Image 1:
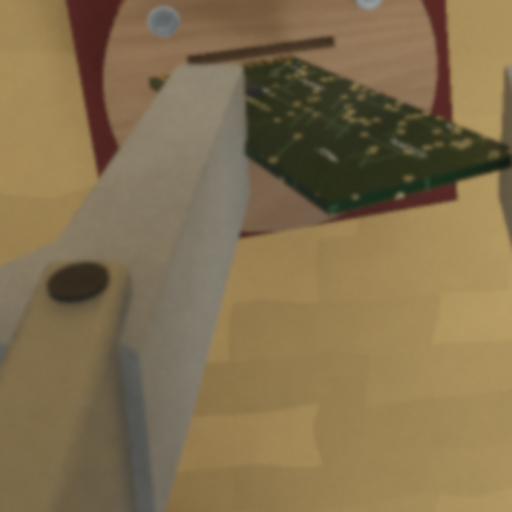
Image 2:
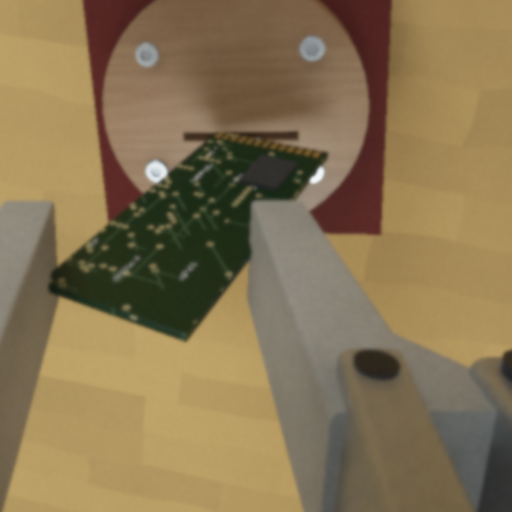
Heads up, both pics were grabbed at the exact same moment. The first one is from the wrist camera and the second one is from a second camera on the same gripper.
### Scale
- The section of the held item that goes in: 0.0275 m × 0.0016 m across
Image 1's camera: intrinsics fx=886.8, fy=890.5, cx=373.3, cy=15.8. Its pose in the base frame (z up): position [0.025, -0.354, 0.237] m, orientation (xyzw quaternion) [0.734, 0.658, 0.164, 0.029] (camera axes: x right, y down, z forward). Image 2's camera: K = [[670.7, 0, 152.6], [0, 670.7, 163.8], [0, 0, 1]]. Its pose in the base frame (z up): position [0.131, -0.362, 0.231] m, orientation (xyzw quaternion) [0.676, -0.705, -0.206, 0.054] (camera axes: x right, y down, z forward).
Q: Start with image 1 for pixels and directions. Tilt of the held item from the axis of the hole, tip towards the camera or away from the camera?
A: Away
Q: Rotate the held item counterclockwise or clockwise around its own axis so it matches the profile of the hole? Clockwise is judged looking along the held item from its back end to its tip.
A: Counterclockwise
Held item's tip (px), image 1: (222, 70)
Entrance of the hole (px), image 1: (262, 51)
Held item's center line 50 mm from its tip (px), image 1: (355, 140)
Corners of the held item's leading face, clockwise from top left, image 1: (148, 77), (290, 54), (291, 62), (148, 86)
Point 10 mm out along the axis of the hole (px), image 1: (266, 68)
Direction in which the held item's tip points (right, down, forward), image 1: [-0.50, -0.14, 0.85]
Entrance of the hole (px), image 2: (240, 136)
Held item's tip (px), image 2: (270, 143)
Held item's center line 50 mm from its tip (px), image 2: (166, 250)
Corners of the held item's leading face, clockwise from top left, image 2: (217, 130), (328, 151), (328, 158), (217, 136)
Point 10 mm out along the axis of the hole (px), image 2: (236, 150)
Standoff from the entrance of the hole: 6 mm
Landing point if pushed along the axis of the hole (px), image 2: (272, 134)
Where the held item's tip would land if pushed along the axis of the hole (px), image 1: (221, 59)
